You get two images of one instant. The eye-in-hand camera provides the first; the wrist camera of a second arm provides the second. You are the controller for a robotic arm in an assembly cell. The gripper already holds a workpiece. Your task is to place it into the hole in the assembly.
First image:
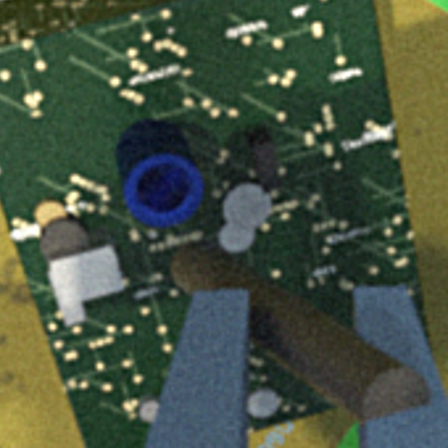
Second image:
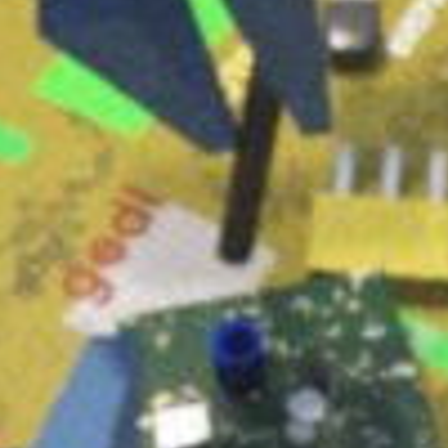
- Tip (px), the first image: (197, 265)
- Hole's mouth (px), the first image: (164, 191)
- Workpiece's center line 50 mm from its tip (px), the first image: (369, 385)
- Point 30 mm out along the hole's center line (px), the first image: (195, 290)
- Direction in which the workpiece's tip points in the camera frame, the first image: [-0.38, -0.30, 0.88]
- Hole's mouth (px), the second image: (237, 340)
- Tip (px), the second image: (234, 254)
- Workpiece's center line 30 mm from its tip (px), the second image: (259, 125)
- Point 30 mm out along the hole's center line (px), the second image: (229, 254)
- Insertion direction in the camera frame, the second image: [0.00, 0.50, 0.86]
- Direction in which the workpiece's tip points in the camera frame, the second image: [-0.19, 0.68, 0.71]
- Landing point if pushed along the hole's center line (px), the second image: (240, 332)
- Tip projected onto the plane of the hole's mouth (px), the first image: (168, 177)
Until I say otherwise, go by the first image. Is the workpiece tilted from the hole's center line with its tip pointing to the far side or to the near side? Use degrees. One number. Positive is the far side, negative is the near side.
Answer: +10
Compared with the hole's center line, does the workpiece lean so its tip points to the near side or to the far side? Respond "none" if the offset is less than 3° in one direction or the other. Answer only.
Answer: Far side
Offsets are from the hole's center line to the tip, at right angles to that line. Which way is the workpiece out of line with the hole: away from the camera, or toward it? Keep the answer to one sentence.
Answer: It is out of line toward the camera.
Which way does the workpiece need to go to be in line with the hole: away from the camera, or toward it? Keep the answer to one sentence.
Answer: It needs to go away from the camera.
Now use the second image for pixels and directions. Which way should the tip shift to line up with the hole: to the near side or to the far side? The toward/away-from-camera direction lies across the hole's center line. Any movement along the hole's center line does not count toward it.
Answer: Near side
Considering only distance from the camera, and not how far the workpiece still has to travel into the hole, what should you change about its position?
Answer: Move it closer to the camera
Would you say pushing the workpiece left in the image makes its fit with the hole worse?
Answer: No
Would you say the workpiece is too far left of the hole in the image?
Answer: No
